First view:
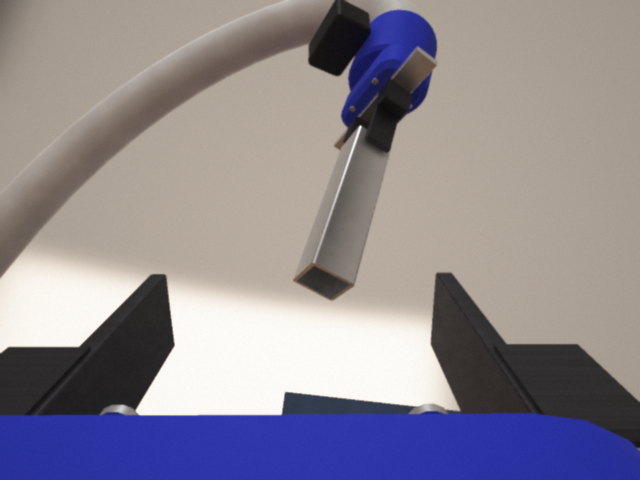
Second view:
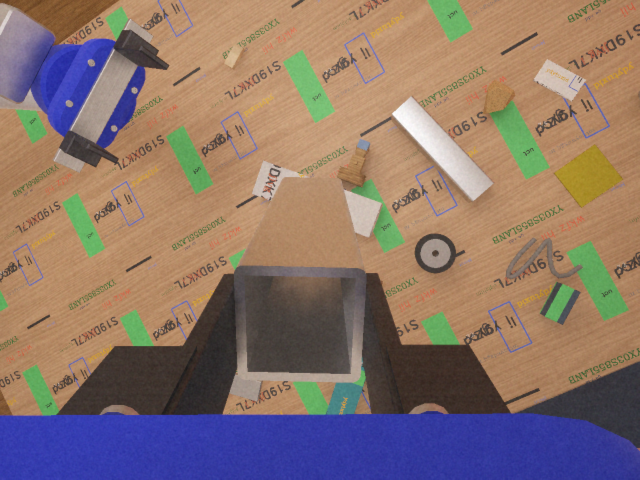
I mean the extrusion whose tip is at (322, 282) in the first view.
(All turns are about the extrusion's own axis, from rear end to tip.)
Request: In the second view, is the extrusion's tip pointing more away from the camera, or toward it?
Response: Away
